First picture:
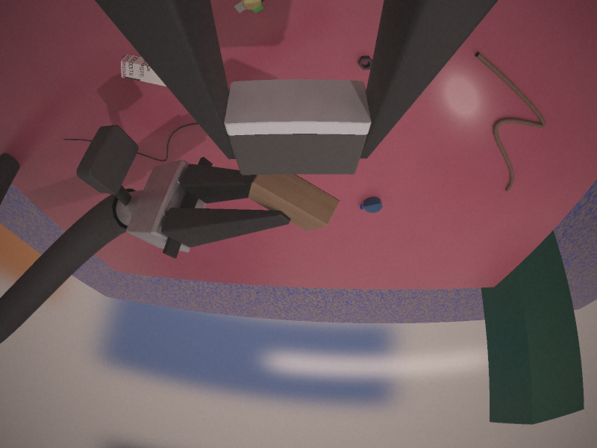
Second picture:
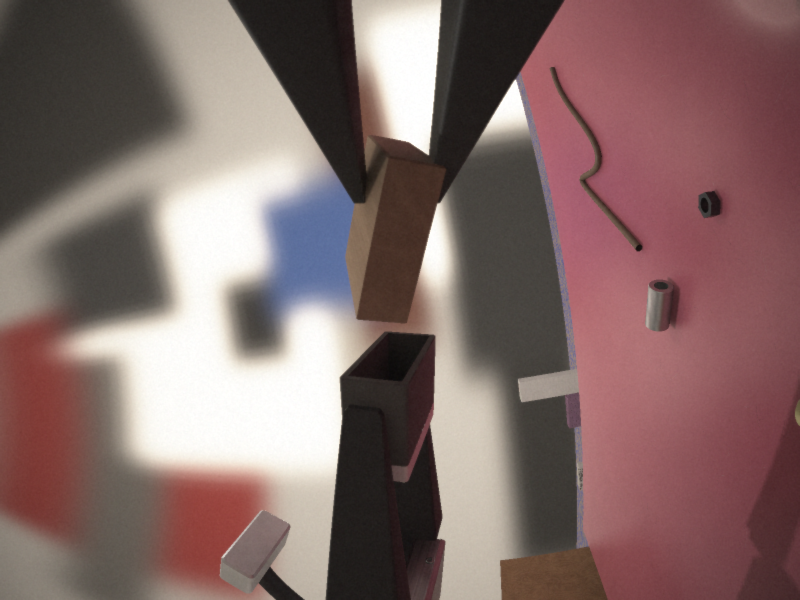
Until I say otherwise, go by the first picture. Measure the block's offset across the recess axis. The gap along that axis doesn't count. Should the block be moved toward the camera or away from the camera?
away from the camera
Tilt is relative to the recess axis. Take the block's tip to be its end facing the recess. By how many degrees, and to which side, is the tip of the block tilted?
11.6° to the right
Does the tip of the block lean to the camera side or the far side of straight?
It leans to the camera side, by 16.0°.
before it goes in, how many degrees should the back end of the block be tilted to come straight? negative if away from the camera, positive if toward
+16.0°
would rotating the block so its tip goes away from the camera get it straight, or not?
yes
